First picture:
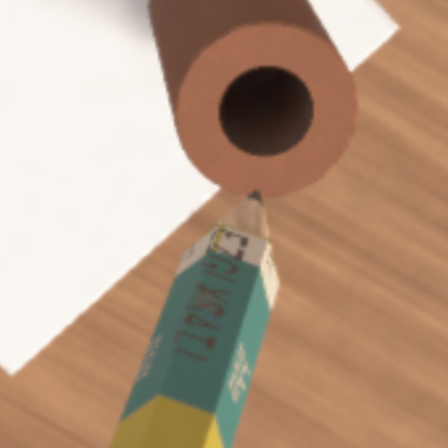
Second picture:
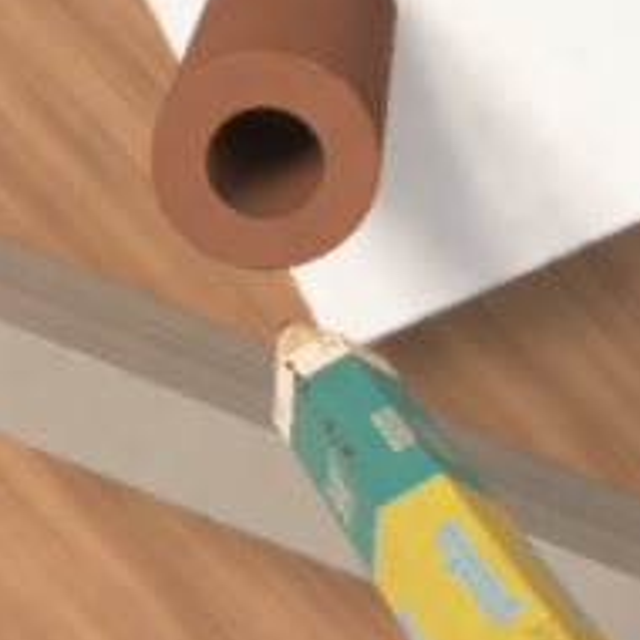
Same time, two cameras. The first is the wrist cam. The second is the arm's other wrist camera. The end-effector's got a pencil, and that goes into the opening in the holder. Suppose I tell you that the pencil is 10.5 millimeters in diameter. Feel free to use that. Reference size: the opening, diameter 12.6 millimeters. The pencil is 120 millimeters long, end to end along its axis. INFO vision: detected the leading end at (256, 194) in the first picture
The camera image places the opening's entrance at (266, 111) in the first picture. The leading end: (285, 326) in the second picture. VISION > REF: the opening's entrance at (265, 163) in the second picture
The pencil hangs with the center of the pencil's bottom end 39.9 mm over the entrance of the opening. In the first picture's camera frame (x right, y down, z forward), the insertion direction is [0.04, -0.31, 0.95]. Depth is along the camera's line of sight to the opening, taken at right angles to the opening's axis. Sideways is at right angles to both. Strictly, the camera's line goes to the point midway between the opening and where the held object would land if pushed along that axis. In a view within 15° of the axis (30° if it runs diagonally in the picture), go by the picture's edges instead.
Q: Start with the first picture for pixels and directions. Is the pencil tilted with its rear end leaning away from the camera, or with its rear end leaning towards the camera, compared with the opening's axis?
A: away
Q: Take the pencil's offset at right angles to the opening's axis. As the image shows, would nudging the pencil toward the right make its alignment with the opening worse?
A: No
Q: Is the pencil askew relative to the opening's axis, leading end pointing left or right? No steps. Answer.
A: right
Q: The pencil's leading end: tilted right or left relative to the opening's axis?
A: right
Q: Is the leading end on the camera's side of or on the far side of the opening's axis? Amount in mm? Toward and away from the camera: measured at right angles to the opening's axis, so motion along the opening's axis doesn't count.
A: camera's side, 3.3 mm
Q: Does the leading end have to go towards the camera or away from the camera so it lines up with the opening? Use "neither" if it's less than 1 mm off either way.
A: away
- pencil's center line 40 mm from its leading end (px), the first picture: (196, 373)
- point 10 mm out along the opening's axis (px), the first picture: (274, 132)
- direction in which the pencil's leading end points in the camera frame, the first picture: [0.27, -0.44, 0.86]
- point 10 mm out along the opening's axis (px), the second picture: (257, 192)
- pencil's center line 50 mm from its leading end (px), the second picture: (426, 527)
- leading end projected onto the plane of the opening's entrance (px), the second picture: (310, 191)
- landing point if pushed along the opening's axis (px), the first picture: (225, 101)
